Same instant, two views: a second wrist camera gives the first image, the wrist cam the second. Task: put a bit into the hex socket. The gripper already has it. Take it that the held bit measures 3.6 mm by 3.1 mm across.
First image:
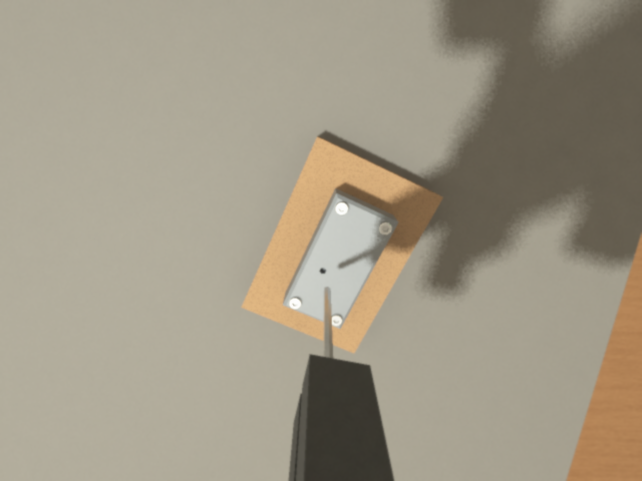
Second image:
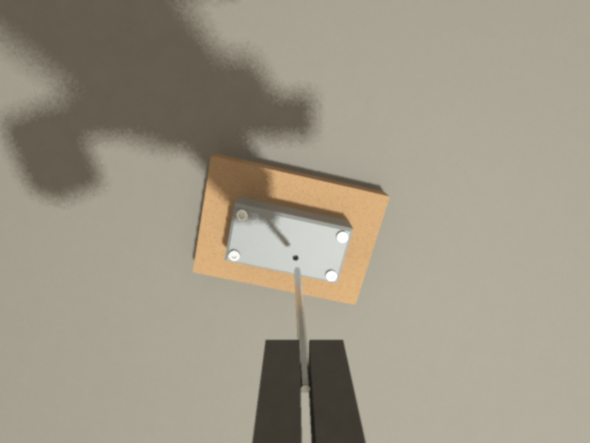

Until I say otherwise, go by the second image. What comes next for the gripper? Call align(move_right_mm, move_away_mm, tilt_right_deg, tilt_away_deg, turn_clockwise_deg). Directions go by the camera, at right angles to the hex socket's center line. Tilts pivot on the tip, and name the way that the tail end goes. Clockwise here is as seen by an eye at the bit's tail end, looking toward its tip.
align(-0.7, 2.2, -1, 0, 13)

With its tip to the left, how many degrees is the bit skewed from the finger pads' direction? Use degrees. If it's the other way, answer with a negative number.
1.2

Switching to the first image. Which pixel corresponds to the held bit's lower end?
(327, 289)

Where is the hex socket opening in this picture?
(322, 270)

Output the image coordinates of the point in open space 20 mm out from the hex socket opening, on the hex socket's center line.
(323, 286)

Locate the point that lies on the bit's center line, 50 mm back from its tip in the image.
(328, 349)

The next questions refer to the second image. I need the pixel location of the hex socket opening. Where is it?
(295, 257)

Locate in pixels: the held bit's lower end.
(297, 269)

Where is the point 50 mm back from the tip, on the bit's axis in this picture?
(301, 324)

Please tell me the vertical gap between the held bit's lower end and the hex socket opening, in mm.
21.4 mm

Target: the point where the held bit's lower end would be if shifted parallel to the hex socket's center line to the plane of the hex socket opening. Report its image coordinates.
(296, 254)

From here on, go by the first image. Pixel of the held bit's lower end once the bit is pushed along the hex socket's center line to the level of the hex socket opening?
(326, 272)

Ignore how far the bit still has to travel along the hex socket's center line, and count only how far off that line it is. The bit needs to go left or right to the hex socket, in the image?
Left

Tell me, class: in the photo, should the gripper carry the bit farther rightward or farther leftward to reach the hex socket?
It should carry it farther leftward.
